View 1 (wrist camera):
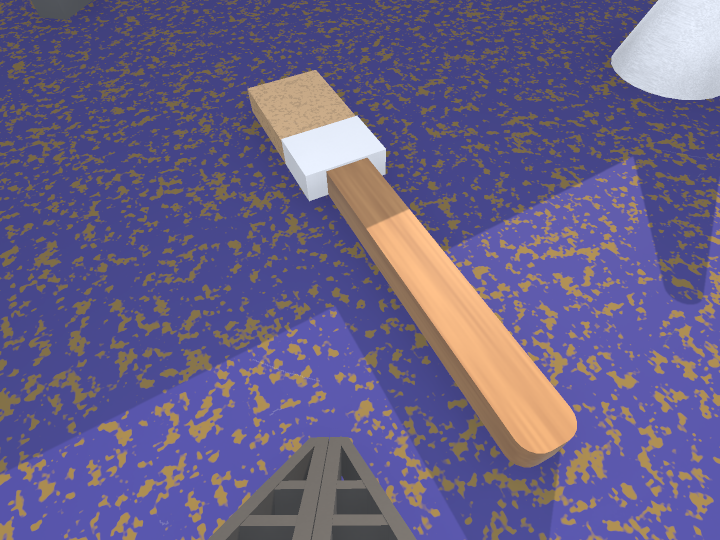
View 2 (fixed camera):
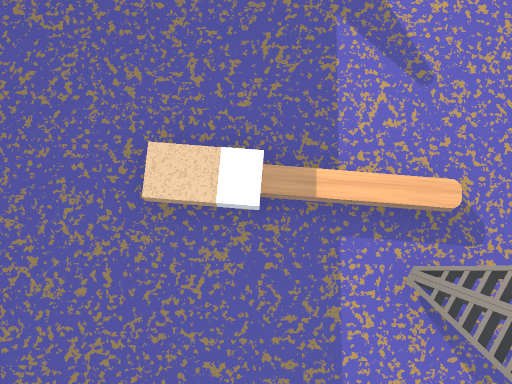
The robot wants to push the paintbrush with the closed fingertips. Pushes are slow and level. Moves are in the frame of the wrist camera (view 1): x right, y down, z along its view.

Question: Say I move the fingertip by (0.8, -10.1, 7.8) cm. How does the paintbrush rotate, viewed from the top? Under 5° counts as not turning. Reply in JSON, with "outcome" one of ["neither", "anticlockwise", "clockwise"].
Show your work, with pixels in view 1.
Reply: The push goes from (329, 451) to (360, 144).
In view 1, it goes mostly up.
The center of mass is at (358, 191).
The push's line passes through the center of mass.
Pushing up, through the center of mass, slides it with almost no turn.
Answer: {"outcome": "neither"}

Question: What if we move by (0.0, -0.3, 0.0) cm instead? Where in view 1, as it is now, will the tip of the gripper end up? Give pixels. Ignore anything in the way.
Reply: (329, 438)

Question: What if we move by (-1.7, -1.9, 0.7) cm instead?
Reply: (271, 371)
